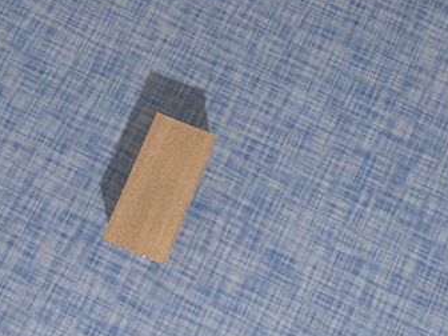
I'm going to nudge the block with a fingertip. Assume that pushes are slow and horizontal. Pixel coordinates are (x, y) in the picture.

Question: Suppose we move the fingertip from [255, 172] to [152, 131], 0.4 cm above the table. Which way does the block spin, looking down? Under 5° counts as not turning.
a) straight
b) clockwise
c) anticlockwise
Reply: c
